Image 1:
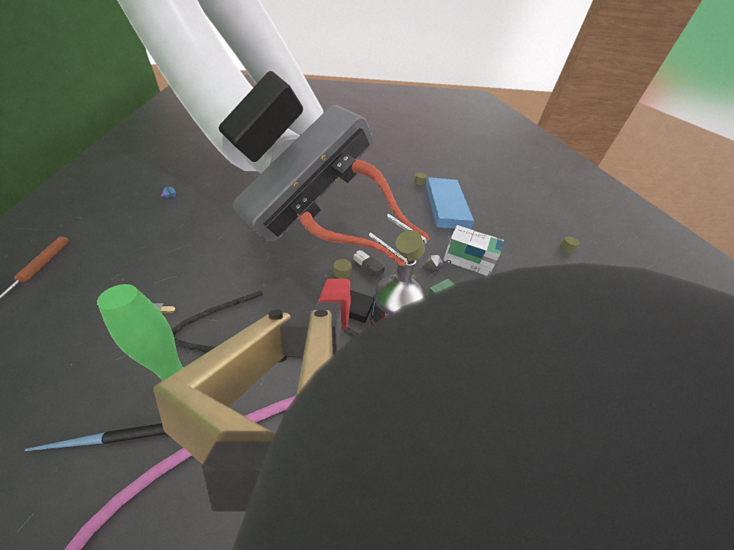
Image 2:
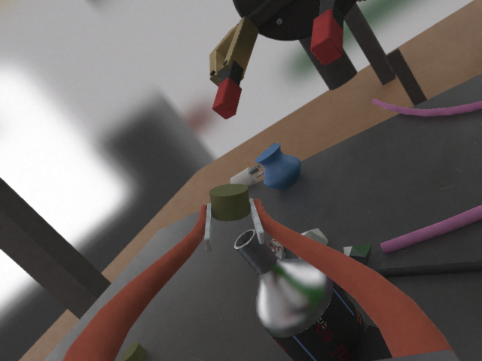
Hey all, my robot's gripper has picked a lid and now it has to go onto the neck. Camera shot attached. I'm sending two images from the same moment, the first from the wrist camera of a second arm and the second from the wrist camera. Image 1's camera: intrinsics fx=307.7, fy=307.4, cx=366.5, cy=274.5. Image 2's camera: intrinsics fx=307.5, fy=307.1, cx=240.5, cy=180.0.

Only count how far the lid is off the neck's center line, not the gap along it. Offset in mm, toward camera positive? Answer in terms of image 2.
-3 mm
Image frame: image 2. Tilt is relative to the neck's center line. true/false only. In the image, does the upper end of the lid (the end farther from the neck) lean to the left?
false
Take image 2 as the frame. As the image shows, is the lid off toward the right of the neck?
Yes
